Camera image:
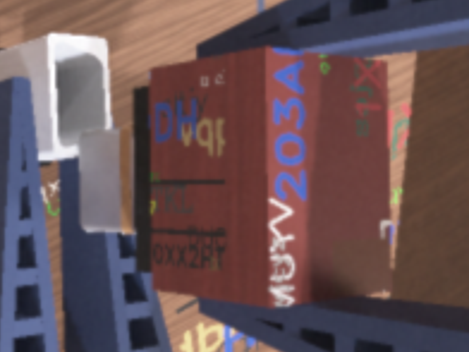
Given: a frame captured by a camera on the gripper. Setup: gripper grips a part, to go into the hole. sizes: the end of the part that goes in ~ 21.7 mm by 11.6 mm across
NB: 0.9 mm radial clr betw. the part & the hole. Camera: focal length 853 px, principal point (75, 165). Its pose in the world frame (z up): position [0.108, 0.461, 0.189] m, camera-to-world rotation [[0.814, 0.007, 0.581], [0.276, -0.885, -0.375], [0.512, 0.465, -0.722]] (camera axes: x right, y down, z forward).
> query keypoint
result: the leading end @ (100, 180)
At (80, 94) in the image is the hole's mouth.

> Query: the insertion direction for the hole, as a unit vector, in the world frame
[0.00, -0.52, -0.86]
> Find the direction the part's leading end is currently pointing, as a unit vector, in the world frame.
[0.02, -0.49, -0.87]
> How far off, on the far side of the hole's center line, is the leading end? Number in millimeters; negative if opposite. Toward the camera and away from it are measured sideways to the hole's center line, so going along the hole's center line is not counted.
+1.5
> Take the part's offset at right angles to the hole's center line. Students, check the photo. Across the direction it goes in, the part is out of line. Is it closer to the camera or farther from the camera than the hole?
Farther
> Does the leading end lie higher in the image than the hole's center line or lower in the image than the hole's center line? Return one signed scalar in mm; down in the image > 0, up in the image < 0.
+19.4
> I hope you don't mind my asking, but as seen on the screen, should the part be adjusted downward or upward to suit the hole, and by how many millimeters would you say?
Upward, 19.4 mm
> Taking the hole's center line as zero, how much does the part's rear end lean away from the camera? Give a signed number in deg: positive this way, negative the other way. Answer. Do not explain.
-1
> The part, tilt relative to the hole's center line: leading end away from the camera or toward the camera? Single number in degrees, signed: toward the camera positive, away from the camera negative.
-1
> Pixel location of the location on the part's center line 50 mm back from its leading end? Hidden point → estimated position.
(269, 177)
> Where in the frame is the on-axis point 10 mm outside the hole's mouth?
(108, 88)
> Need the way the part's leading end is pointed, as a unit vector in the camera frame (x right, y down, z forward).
[-0.57, 0.02, 0.82]
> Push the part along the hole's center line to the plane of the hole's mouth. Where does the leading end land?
(98, 180)
